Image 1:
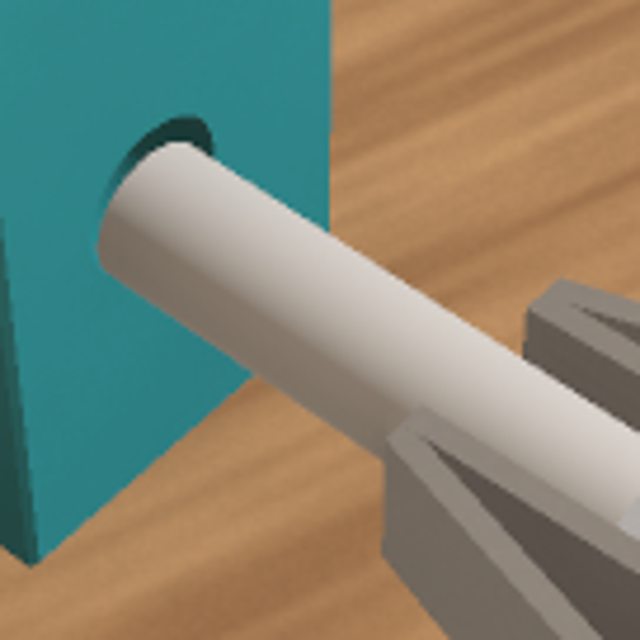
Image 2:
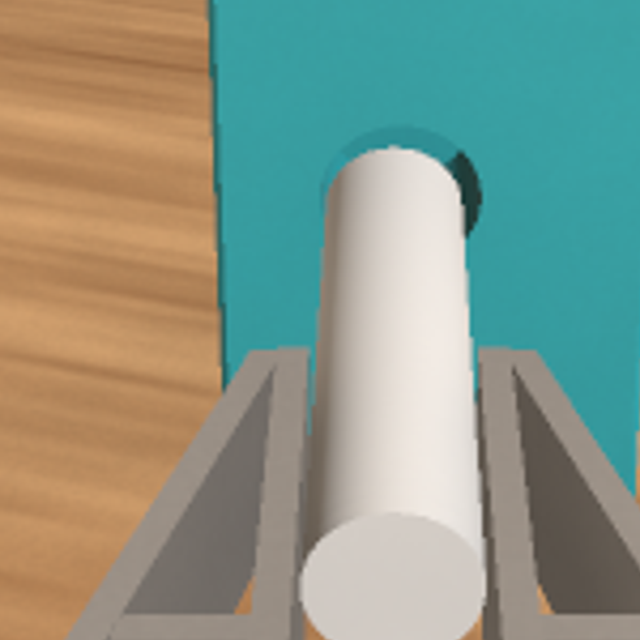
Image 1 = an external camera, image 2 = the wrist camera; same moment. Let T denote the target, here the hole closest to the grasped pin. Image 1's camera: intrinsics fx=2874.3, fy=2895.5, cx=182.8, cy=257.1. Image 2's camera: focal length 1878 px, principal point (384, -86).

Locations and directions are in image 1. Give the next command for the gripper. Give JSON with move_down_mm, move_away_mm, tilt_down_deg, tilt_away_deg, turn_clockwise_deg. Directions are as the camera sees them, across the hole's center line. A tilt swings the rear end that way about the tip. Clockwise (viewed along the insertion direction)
{"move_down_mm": -0.9, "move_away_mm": -0.4, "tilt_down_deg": 0, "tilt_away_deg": 0, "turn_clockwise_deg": 0}
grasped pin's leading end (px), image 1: (150, 209)
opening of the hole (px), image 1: (152, 196)
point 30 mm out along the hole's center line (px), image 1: (467, 401)
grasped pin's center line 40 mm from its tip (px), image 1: (577, 493)
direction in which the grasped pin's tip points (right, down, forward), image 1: [-0.73, -0.49, 0.47]
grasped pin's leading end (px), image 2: (393, 208)
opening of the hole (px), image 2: (400, 198)
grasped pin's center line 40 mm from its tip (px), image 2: (393, 528)
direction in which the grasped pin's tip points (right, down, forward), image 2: [0.01, -0.37, 0.93]
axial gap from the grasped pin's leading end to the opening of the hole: 0 mm
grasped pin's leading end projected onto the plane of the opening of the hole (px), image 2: (393, 207)
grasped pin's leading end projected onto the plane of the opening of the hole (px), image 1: (148, 208)
